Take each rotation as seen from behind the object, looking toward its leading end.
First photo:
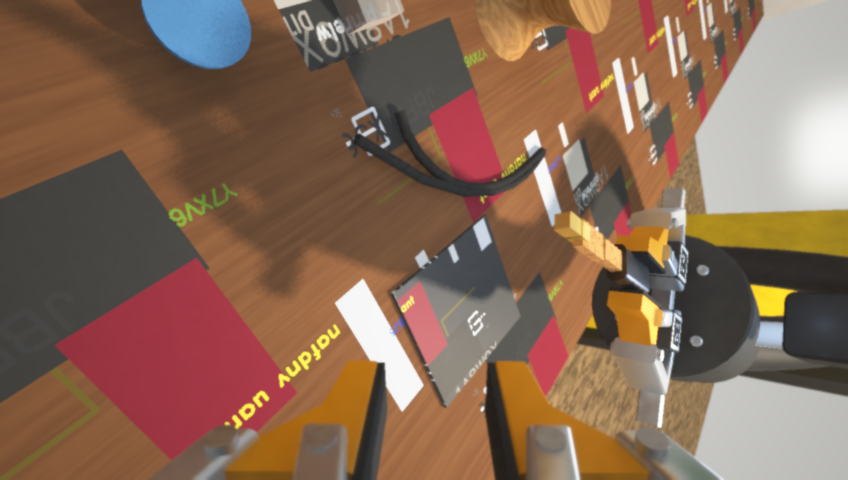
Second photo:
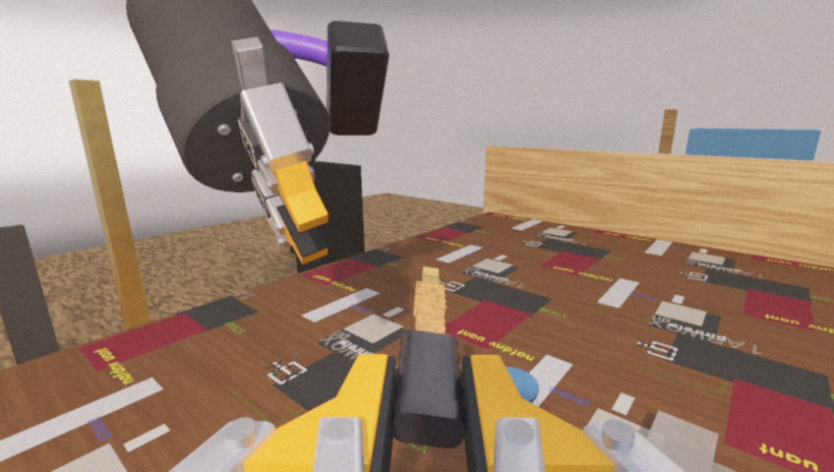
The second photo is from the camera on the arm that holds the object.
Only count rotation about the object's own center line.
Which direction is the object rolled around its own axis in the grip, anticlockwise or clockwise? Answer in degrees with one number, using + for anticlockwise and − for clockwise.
-8.5
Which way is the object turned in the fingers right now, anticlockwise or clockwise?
clockwise
